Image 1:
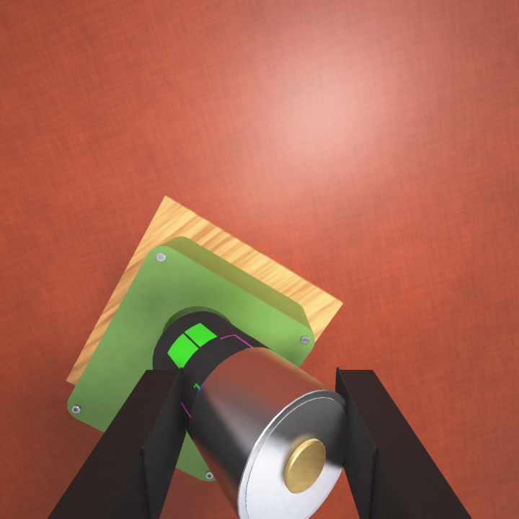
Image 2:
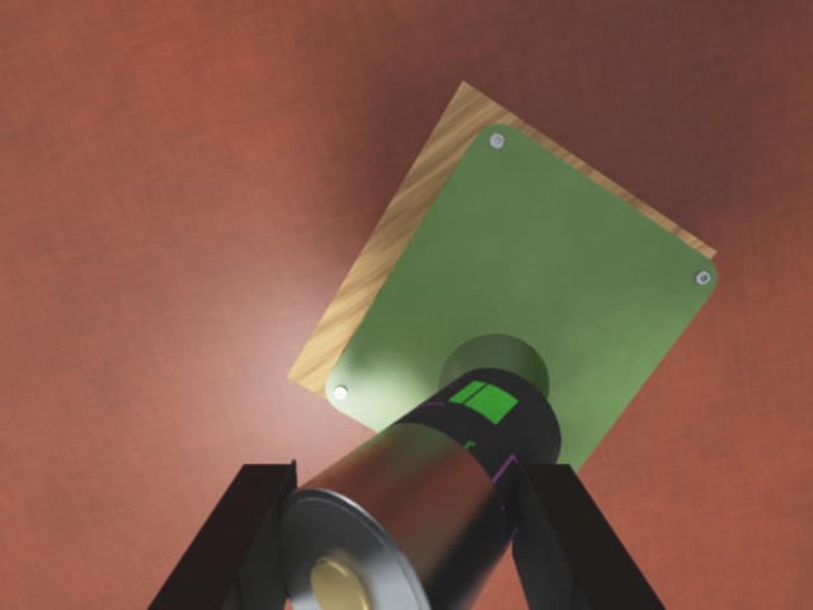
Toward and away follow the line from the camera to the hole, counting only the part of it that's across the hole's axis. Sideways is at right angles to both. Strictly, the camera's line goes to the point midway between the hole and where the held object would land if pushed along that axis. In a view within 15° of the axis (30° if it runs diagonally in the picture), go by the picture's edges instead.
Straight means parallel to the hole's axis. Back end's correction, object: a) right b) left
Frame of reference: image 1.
b
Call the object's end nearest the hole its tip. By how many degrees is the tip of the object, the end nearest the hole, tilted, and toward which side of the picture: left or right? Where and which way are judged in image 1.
30° to the left
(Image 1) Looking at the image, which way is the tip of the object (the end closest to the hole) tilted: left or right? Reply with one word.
left
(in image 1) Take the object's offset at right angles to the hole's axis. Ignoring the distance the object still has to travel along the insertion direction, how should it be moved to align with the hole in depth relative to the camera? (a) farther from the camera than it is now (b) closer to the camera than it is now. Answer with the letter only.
a
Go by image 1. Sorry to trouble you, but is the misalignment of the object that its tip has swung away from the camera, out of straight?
Yes
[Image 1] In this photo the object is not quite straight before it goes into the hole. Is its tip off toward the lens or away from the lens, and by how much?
Away from the lens, 17°
